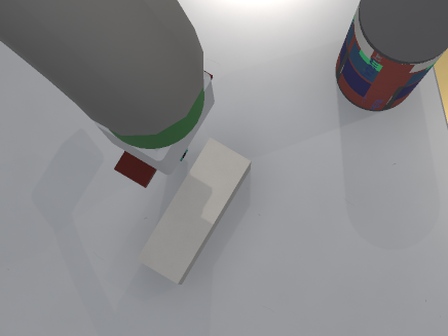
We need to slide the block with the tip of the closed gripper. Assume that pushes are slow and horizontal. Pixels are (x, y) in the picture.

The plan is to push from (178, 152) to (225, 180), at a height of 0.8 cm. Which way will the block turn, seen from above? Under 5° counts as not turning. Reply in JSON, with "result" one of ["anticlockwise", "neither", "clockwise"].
{"result": "clockwise"}
